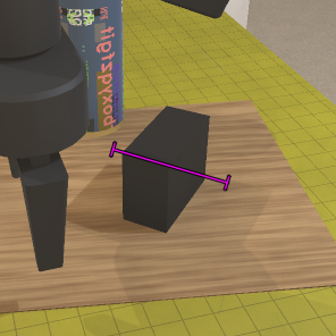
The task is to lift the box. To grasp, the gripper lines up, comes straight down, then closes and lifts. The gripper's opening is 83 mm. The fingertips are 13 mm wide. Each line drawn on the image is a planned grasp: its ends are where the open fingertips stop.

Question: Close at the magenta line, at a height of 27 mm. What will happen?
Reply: It's held firmly, and lifts cleanly.
